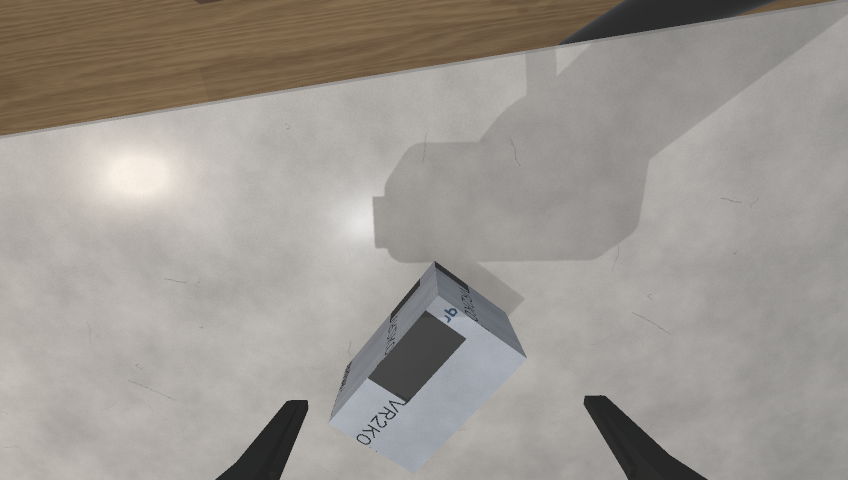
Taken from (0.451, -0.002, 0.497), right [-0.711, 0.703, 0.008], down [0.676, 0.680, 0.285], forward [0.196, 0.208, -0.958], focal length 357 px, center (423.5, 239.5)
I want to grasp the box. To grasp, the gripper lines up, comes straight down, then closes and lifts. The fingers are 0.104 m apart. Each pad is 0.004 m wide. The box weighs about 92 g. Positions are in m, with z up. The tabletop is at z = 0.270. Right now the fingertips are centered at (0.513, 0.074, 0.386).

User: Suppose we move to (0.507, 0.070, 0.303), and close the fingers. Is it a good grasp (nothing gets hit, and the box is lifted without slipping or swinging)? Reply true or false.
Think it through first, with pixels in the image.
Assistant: Open fingertips: (352, 293) and (527, 290)
Their height above the table: 0.033 m
Way in: clear.
The fingers overlap it by 0.021 m from their tips.
They meet a corner or a slope.
That's too steep for friction to hold.
Answer: false
